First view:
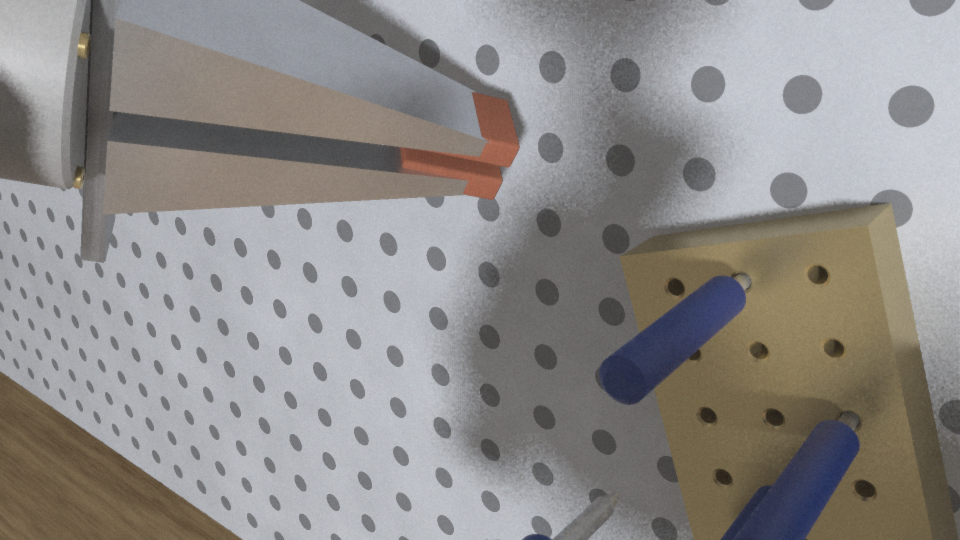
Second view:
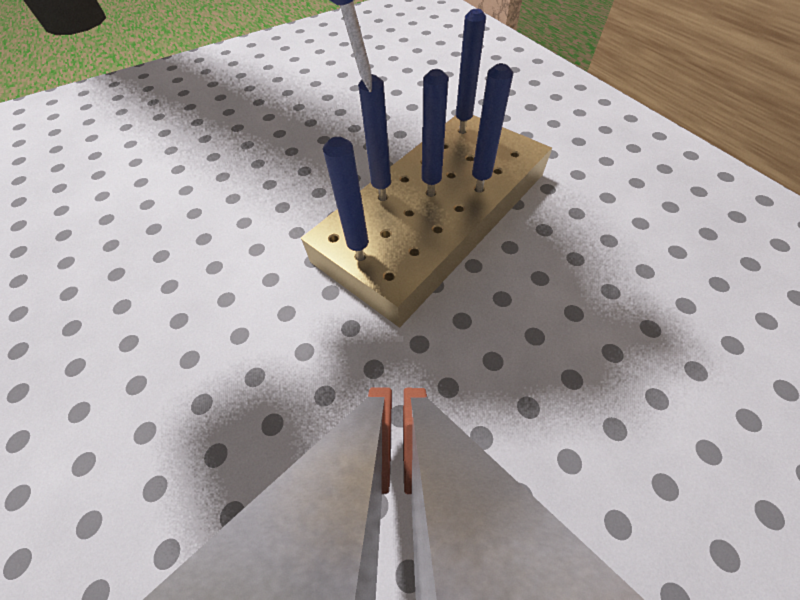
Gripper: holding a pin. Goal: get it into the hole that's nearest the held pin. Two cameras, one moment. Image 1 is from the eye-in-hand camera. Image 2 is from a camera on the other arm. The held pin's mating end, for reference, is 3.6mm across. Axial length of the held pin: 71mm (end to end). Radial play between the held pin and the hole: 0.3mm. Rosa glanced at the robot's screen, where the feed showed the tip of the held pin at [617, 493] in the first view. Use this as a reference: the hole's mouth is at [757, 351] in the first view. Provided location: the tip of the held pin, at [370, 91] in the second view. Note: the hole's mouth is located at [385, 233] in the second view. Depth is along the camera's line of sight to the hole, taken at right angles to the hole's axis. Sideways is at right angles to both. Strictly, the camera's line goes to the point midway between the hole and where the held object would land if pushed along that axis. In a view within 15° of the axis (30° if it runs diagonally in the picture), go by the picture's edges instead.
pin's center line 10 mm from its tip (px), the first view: [591, 519]
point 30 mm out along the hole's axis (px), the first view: [700, 409]
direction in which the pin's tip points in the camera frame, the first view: [0.56, -0.19, 0.81]
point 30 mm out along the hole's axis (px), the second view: [380, 179]
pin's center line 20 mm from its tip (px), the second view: [349, 14]
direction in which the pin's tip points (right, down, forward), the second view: [0.20, 0.51, 0.84]
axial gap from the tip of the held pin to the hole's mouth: 63.0 mm
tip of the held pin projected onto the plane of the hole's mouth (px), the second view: [385, 233]
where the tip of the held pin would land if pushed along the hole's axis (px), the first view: [757, 351]

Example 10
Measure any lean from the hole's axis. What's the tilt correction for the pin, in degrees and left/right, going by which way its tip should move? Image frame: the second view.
9.4° left

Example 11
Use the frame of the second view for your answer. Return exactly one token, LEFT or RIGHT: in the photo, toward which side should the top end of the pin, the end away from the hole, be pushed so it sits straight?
RIGHT
